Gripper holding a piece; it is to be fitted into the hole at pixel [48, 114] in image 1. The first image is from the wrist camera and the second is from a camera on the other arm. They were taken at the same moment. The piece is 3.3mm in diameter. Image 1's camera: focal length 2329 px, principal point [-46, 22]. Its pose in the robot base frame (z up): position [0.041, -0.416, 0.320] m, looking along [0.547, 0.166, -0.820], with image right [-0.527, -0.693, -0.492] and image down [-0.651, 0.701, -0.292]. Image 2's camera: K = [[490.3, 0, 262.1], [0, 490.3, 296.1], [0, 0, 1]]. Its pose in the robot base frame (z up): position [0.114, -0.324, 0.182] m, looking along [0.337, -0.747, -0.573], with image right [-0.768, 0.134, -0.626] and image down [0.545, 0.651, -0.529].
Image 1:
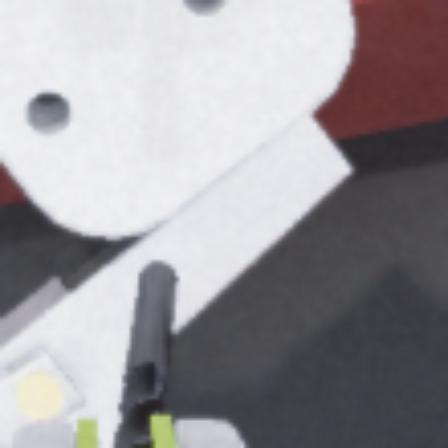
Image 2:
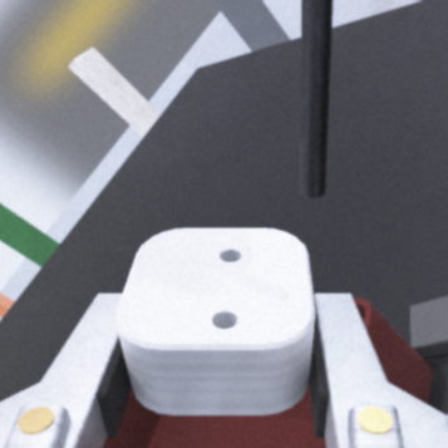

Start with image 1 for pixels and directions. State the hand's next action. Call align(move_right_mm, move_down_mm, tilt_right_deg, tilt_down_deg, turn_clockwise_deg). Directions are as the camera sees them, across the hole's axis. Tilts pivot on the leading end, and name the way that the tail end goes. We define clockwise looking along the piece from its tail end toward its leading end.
align(-8.8, -9.2, 5, 0, 0)
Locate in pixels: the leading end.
[158, 278]
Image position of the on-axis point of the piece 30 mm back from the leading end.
[143, 400]
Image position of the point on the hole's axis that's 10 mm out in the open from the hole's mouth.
[50, 138]
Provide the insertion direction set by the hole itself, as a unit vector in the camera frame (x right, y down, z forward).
[0.03, -0.17, 0.99]
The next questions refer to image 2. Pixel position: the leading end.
[312, 193]
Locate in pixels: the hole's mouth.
[224, 319]
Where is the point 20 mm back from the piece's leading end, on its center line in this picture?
[316, 28]
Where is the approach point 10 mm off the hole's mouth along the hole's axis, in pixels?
[221, 268]
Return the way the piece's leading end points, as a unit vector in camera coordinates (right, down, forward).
[0.05, 0.72, 0.69]
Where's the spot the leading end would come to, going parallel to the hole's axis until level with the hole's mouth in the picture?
[304, 314]
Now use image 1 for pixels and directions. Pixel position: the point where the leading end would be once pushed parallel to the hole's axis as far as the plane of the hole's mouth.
[145, 212]
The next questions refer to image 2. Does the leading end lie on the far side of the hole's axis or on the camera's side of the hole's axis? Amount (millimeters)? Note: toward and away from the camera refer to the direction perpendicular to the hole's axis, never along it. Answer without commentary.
Far side, 1 mm
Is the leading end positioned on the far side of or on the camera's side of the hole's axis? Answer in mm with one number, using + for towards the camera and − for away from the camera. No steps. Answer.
-1
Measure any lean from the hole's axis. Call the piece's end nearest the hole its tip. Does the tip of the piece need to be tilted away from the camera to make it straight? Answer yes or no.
no
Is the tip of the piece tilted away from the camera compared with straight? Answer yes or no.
yes
